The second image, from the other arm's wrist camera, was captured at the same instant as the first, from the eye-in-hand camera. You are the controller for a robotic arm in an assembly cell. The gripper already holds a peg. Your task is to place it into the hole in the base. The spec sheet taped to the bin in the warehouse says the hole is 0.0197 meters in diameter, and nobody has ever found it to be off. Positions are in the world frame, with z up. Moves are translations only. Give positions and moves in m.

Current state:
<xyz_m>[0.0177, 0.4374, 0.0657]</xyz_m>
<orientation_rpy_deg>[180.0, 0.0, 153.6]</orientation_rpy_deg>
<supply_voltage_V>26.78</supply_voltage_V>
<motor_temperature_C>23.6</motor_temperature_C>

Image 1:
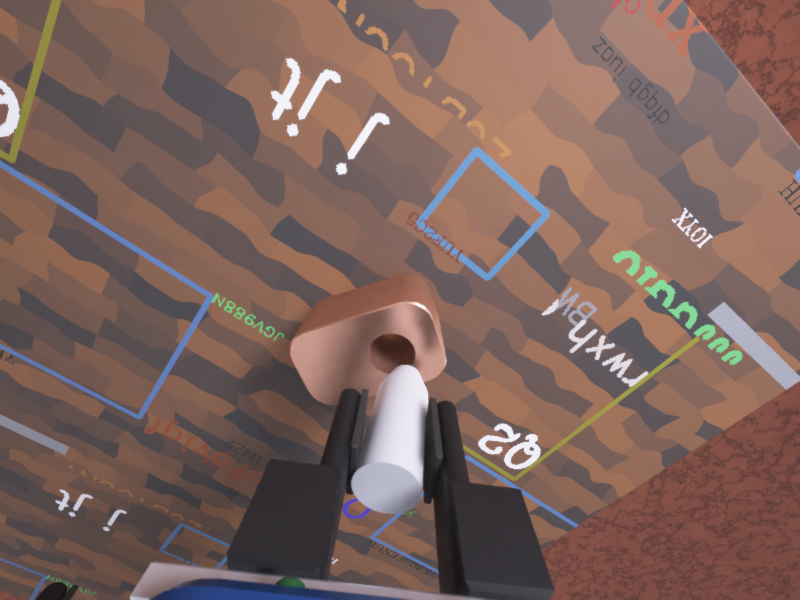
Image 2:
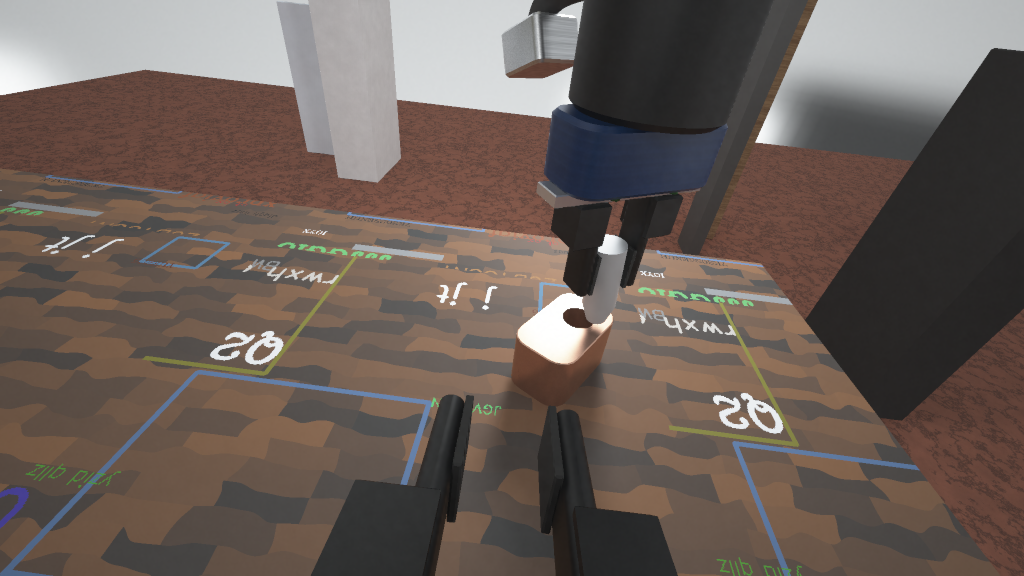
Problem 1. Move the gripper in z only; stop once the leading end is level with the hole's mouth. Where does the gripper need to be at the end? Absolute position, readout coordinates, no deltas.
[0.0177, 0.4374, 0.0612]
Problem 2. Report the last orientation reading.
[180.0, 0.0, 153.6]
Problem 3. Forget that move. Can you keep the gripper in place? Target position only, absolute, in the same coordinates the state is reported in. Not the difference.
[0.0177, 0.4374, 0.0657]
